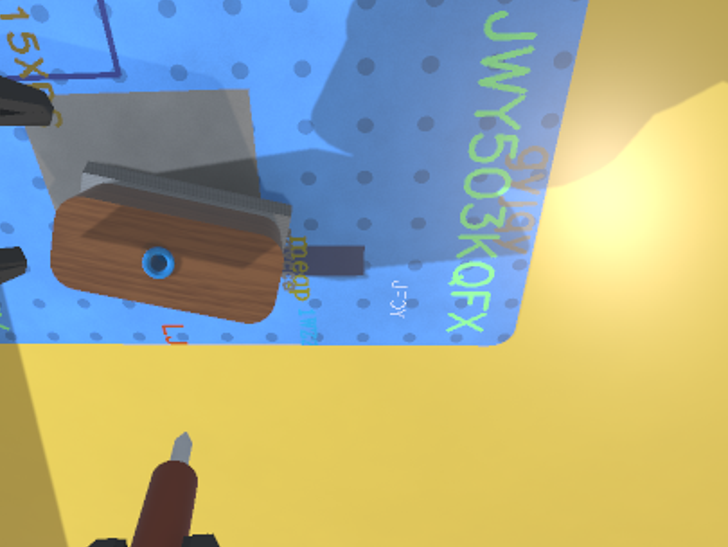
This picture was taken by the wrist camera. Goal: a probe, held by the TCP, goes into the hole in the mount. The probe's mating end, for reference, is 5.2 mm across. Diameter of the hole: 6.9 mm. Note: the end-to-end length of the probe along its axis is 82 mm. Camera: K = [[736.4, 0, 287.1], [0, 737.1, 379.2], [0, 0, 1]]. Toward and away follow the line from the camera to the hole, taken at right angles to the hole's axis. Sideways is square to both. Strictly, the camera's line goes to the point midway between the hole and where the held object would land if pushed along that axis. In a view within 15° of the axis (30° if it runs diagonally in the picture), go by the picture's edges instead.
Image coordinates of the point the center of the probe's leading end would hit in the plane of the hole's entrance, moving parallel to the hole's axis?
[206, 344]

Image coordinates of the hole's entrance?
[158, 263]

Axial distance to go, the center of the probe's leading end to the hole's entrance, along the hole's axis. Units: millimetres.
Can't tell exactly when looking along the axis: roughly 66 to 96 mm. A side view would help.

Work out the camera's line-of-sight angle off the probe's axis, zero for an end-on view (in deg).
25

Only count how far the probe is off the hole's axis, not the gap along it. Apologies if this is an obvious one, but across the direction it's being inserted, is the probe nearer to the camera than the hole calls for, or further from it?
further

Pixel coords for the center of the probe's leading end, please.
[186, 432]

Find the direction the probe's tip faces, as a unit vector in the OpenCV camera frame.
[-0.03, -0.35, 0.94]

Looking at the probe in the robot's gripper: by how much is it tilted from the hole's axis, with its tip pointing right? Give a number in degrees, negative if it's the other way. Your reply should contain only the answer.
0

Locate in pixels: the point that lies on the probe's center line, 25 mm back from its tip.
[176, 471]
